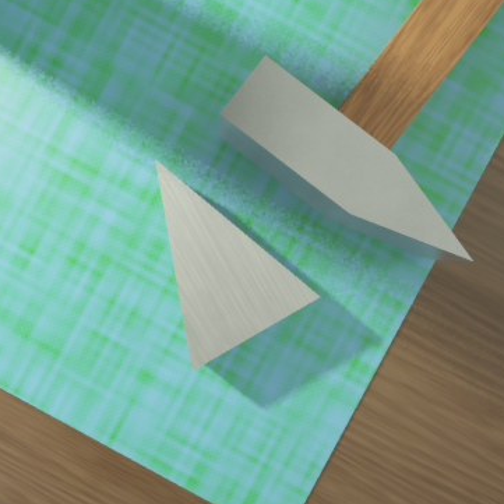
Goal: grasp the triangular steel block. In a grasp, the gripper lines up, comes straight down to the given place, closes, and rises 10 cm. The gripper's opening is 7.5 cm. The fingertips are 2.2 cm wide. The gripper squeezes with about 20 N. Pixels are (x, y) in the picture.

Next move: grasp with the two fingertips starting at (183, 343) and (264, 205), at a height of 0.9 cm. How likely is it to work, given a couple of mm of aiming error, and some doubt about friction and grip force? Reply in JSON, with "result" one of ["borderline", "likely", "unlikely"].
{"result": "unlikely"}
